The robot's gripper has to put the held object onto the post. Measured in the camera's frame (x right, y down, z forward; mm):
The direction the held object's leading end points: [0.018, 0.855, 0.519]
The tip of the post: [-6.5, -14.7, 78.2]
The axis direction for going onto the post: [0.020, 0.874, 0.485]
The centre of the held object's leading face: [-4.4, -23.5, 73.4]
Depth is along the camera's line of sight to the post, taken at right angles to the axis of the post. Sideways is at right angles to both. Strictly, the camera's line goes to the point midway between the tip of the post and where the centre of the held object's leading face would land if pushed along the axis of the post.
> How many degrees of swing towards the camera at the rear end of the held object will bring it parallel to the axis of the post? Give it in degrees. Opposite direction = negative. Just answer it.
-2
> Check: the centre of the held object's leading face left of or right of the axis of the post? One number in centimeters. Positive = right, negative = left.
0.23
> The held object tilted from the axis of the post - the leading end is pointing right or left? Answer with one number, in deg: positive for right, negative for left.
0
